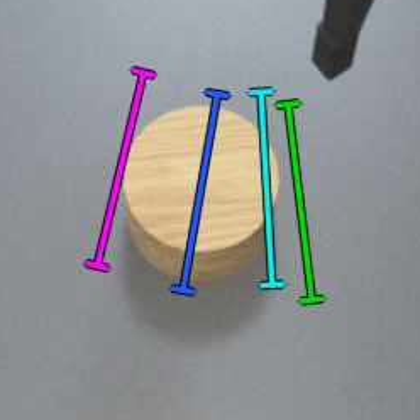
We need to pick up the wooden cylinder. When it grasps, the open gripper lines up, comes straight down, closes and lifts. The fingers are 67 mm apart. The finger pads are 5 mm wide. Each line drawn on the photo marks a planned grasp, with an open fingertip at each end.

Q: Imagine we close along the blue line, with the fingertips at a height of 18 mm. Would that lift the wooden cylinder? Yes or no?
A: Yes
